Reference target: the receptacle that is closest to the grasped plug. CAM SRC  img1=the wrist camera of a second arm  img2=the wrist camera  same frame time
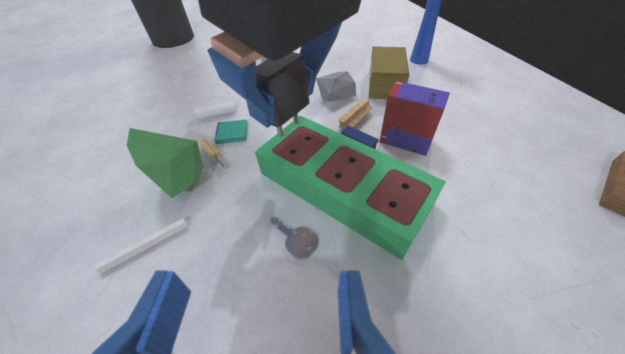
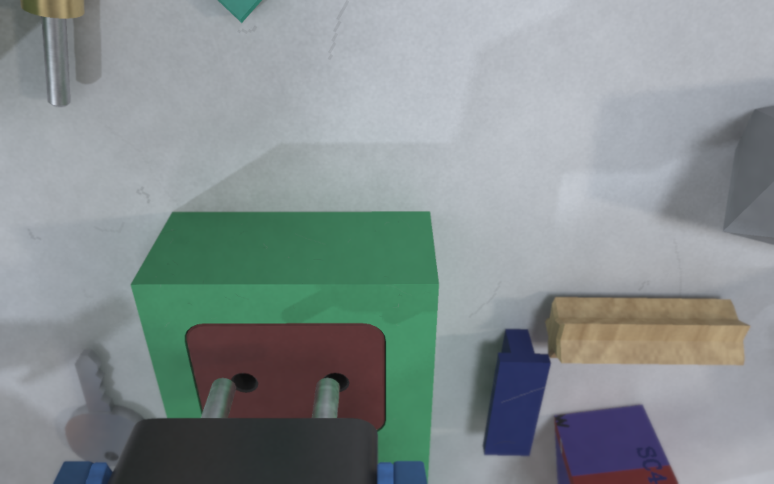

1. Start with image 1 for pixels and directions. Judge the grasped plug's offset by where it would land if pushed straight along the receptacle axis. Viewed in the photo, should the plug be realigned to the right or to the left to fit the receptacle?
Right
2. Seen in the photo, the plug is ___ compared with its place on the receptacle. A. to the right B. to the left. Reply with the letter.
B
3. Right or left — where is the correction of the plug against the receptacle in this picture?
Right
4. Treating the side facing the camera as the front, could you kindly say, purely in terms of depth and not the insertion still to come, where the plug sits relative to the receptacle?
Behind it
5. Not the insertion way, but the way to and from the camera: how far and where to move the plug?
7.6 mm closer to the camera
